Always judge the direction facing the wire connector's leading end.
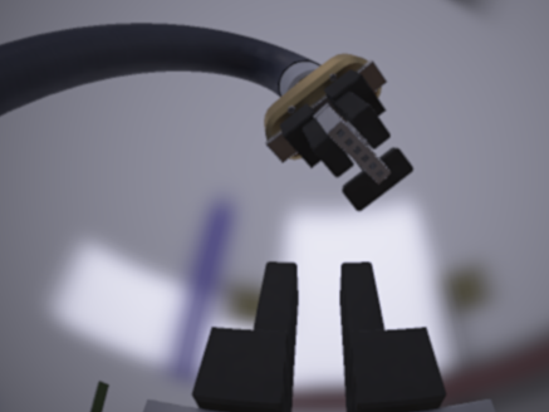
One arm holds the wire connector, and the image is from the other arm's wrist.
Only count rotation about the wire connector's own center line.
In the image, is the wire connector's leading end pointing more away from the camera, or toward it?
toward
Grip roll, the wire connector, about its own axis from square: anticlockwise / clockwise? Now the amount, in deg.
6° anticlockwise
